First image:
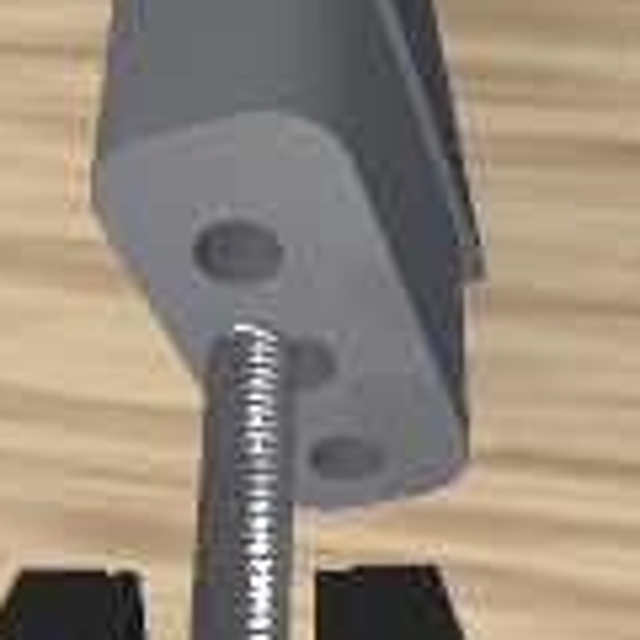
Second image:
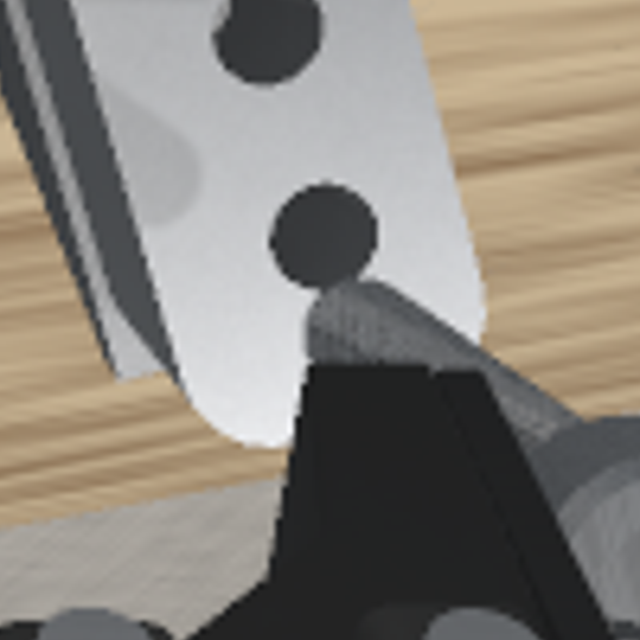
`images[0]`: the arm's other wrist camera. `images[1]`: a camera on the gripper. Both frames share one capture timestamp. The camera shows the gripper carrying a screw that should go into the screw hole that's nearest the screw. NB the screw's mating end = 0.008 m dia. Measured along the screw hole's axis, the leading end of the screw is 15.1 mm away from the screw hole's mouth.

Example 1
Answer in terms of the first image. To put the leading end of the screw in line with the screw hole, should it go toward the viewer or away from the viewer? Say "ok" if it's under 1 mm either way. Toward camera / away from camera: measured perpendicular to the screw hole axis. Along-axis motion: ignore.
Away
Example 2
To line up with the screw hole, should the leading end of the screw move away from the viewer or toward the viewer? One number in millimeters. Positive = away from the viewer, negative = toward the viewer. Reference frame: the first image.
3.6
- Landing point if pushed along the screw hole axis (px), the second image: [295, 281]
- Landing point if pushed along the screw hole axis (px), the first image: [257, 226]
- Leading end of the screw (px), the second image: [356, 330]
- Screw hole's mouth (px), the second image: [323, 237]
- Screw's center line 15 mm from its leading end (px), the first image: [246, 494]
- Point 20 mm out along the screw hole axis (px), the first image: [229, 422]
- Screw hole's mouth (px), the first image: [238, 253]
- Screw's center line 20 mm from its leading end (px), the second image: [460, 413]
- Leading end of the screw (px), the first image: [252, 352]
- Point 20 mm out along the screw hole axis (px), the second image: [411, 297]
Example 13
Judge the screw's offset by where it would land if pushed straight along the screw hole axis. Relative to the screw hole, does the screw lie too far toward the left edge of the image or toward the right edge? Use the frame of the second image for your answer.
It lies too far toward the left edge.
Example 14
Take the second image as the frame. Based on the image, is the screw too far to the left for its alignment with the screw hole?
Yes
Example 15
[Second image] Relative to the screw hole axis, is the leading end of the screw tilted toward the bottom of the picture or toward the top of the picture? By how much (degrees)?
0°
